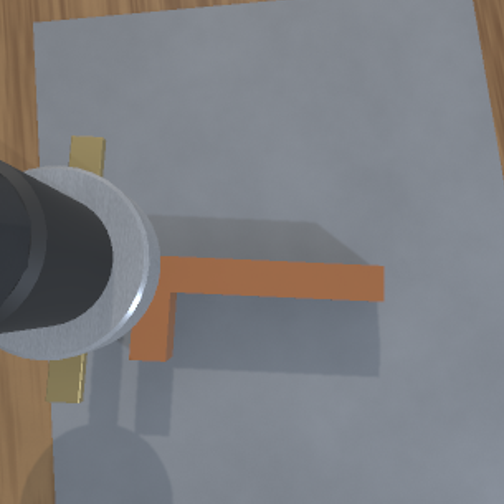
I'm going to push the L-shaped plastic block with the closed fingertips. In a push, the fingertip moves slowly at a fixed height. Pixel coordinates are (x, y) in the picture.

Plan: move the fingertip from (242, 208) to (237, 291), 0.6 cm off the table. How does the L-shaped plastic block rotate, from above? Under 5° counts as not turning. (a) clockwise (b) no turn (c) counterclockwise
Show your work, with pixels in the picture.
In the picture, it goes mostly down.
The center of mass is at (237, 288).
The push's line passes through the center of mass.
Pushing down, through the center of mass, slides it with almost no turn.
Answer: b
